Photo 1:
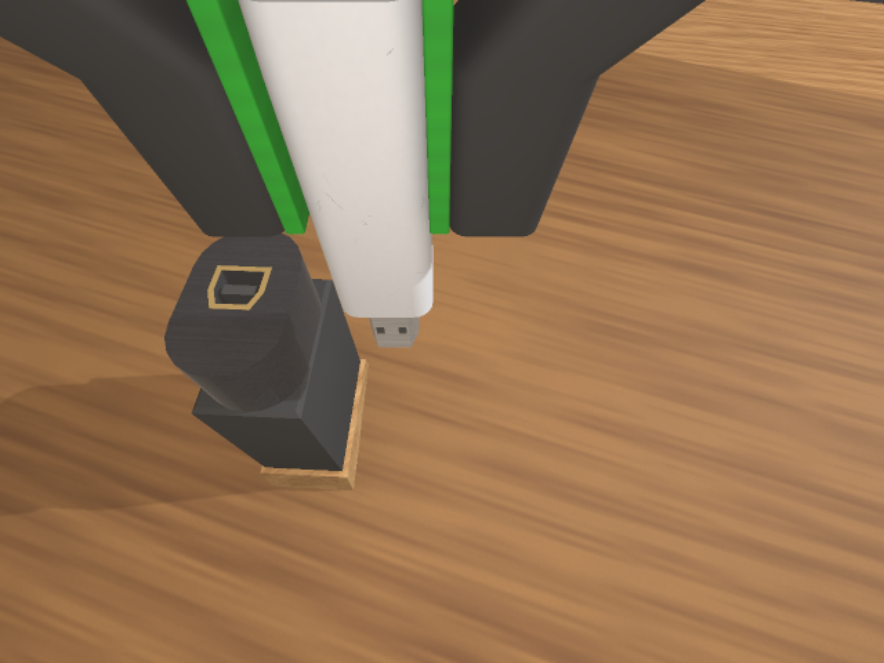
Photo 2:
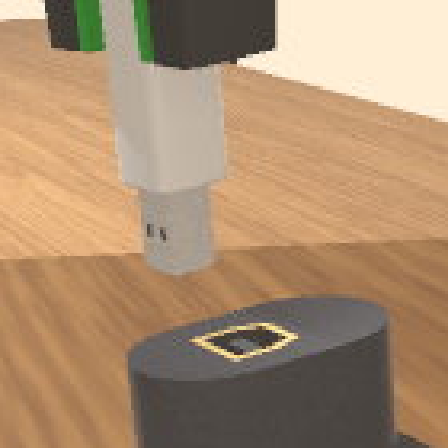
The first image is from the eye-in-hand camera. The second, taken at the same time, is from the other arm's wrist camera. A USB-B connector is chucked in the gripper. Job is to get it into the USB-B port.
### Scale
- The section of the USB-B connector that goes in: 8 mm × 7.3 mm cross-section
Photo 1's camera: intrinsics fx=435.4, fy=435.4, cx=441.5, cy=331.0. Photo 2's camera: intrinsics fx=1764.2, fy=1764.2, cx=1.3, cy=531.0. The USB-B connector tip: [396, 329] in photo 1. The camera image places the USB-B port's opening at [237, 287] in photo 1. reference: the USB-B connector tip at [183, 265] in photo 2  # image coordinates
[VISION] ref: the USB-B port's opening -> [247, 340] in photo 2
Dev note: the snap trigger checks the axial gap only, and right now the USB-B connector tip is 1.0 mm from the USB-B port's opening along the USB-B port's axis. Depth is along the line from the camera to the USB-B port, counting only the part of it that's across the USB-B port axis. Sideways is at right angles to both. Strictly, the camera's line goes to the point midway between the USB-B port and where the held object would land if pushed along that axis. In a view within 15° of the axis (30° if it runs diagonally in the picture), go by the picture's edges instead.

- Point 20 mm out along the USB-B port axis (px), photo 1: [183, 206]
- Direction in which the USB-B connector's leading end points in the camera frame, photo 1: [0.00, 0.52, 0.85]
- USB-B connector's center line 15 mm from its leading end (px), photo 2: [172, 159]
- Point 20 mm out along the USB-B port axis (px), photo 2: [232, 179]
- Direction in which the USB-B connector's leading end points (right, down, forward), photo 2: [0.14, 0.90, 0.41]
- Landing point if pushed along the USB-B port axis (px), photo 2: [184, 273]
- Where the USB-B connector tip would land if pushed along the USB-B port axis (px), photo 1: [396, 332]
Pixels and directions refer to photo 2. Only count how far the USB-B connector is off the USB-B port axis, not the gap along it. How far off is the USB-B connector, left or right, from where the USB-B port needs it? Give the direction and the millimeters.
7.3 mm left
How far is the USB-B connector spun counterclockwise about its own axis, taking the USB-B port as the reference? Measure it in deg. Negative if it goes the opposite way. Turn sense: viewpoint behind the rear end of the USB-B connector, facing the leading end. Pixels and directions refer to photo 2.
3
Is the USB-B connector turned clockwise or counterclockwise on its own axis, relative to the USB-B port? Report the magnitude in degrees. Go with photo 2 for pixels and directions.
3 degrees counterclockwise
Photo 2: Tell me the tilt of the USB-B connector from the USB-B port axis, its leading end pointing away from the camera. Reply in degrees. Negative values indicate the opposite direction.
0
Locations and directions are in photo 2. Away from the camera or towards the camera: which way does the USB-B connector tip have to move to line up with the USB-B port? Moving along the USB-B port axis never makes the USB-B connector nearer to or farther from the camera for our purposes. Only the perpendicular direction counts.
Towards
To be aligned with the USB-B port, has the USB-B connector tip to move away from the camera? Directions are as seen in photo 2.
No
